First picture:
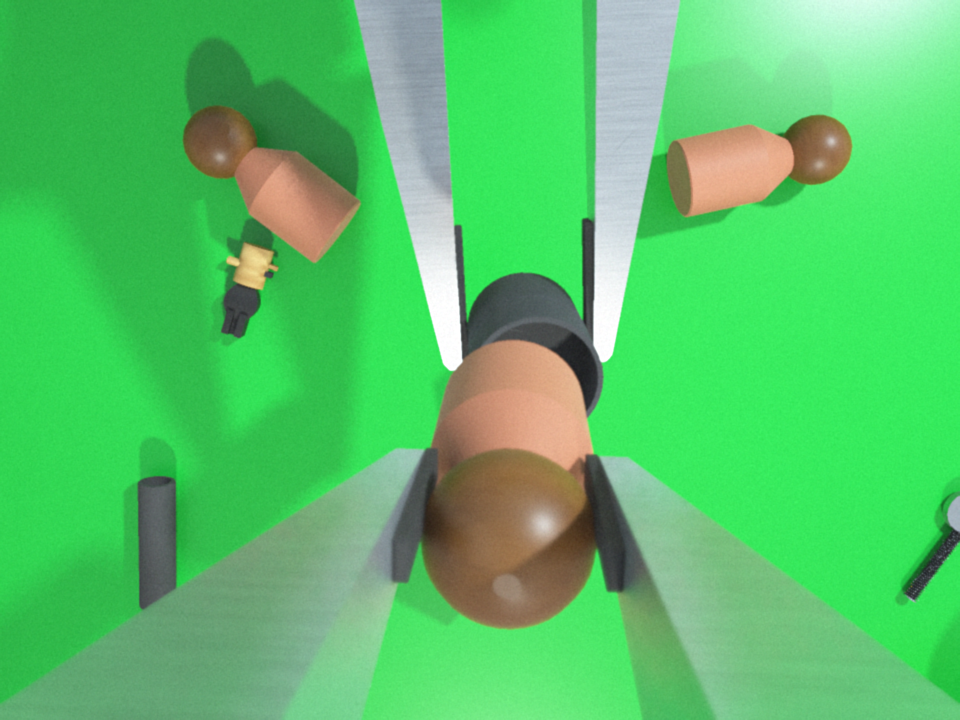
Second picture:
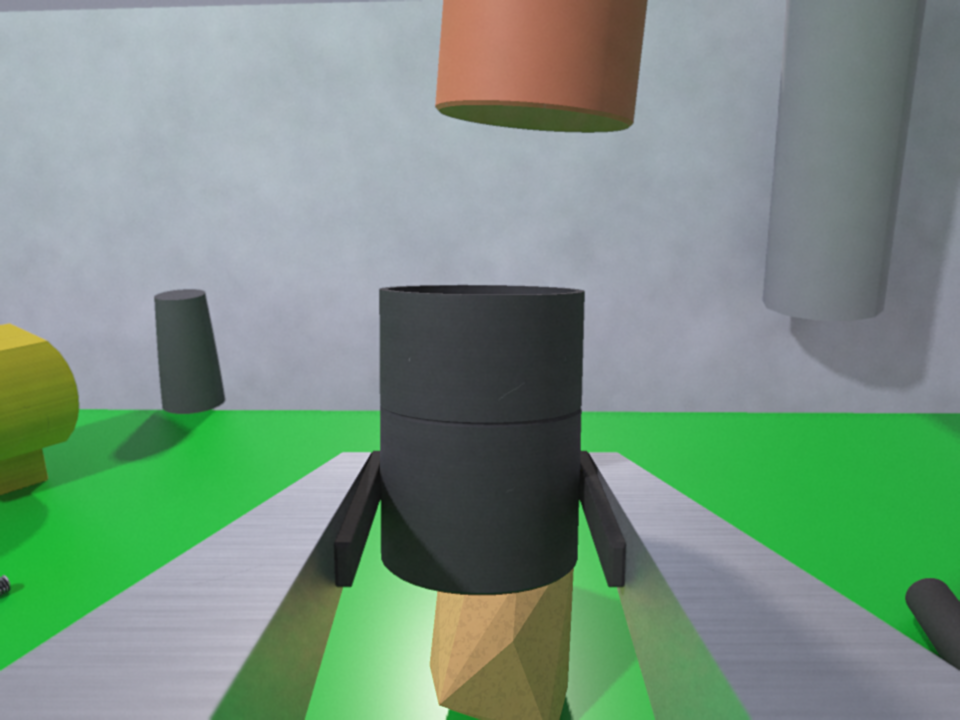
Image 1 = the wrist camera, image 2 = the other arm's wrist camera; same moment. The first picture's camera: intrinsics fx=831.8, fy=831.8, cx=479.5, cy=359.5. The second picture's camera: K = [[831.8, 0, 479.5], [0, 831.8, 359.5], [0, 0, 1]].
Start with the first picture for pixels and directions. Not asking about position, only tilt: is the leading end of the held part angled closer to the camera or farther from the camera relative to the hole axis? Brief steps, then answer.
Leading end at [512, 406]
50 mm back along its center line: [508, 540]
If it were straight, that would be at [537, 551]
The difference has a component of 15.6 px closer to the camera
At about 6.37 px/mm, that's 15.6 / 6.37 = 2.4 mm
Its tail end leans asin(2.4 / 50) = 3° that way, so its leading end points farther from the camera
Answer: farther

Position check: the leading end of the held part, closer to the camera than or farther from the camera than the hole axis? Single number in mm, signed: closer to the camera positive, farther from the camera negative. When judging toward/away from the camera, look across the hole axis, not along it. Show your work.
The first picture: leading end at [512, 406], hole at [536, 381]
The second picture: leading end at [533, 120], hole at [481, 289]
Let g be the gap along the axis, d the offset away from the first picture's camera, and s the offset to the right in the first picture
s ≈ -5.9 mm
In the first picture it looks 3.6 mm out along the axis: 0.38 g + 0.93 d + 0.04 s = 3.6
In the second picture it looks 22.9 mm out along the axis: 1.0 g + 0.05 d - 0.01 s = 22.9
Solving: g = 23.1 mm, d = -5.3 mm
Answer: +5.3

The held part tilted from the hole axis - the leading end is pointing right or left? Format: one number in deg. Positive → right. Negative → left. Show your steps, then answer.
Leading end at [512, 406]
50 mm back along its center line: [508, 540]
If it were straight, that would be at [537, 551]
The difference has a component of 26.0 px left
At about 7.38 px/mm, that's 26.0 / 7.38 = 3.5 mm
Its tail end leans asin(3.5 / 50) = 4° that way, so its leading end points right
Answer: +4

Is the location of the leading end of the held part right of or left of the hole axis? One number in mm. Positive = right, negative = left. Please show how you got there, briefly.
Leading end at [512, 406], hole at [536, 381]
Gap along the axis ≈ 23.2 mm
Pushed straight in, it lands at [505, 364]
Its miss has a component of 27.0 px left
Scale that way ≈ 4.57 px/mm
Offset = 27.0 / 4.57 = 5.9 mm
Answer: -5.9
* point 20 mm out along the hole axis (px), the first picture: [546, 418]
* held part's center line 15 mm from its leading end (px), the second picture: [544, 3]
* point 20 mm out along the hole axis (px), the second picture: [483, 147]
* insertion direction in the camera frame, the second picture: [-0.01, 0.99, 0.13]
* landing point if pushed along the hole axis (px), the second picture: [530, 291]

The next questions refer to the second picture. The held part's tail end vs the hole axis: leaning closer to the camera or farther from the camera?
closer

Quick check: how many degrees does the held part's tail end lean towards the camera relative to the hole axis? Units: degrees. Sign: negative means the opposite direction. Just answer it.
+2
